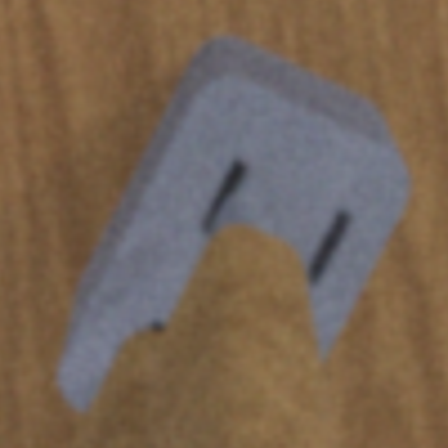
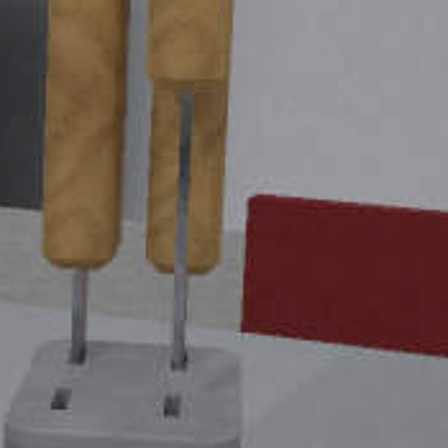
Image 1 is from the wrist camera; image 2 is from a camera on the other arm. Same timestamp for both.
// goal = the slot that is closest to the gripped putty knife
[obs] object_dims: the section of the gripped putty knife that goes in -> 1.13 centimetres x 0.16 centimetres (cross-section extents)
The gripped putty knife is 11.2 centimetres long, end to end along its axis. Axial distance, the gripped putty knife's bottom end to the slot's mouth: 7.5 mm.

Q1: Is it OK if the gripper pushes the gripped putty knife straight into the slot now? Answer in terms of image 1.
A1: Yes. It's lined up and straight, so push it straight in.
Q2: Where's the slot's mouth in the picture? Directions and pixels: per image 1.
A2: [223, 198]
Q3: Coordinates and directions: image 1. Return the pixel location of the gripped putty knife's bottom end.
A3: [222, 212]
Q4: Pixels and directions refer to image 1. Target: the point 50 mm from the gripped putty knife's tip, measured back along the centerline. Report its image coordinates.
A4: [228, 333]
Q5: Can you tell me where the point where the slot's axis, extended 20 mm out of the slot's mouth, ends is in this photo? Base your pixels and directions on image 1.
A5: [225, 237]
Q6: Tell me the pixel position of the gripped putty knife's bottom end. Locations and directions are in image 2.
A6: [176, 358]
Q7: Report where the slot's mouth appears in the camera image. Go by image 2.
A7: [172, 405]
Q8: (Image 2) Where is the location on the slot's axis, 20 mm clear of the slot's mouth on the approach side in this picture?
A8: [178, 279]
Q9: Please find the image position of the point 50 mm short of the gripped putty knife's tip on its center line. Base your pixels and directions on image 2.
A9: [190, 35]
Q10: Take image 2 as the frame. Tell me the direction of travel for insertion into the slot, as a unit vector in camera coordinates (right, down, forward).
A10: [-0.03, 0.99, 0.16]
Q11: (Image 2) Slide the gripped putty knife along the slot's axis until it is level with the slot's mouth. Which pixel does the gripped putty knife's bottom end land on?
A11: [174, 405]
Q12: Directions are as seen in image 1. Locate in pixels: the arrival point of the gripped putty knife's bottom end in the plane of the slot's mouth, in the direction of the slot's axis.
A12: [221, 198]
